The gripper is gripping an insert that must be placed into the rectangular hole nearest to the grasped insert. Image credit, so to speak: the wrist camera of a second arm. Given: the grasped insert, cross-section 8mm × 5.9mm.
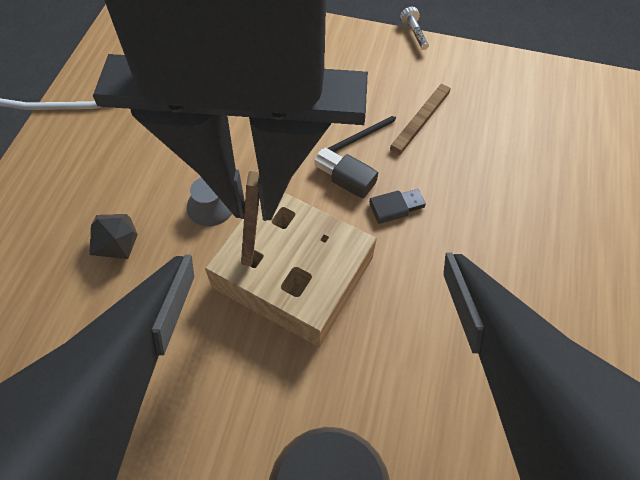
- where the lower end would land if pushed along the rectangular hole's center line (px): (247, 261)
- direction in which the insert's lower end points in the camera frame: [-0.15, 0.54, 0.83]

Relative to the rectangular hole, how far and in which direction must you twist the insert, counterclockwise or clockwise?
Twist it 25° clockwise.

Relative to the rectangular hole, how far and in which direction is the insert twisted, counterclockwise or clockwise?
It's twisted 25° counterclockwise.

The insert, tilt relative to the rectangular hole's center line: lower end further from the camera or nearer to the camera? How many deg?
2° nearer

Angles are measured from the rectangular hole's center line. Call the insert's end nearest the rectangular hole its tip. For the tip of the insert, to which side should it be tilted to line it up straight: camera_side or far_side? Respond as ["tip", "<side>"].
["tip", "far_side"]
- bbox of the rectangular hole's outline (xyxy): [243, 249, 264, 268]

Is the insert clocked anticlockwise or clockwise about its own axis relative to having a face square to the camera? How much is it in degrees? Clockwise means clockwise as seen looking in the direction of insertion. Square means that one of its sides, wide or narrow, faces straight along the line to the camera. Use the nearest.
4° clockwise
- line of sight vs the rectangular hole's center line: 28°
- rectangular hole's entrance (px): (254, 259)
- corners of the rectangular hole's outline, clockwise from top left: (253, 249), (264, 255), (254, 268), (243, 262)
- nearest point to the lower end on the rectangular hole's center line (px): (253, 256)
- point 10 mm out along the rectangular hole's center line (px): (252, 250)
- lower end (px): (247, 258)
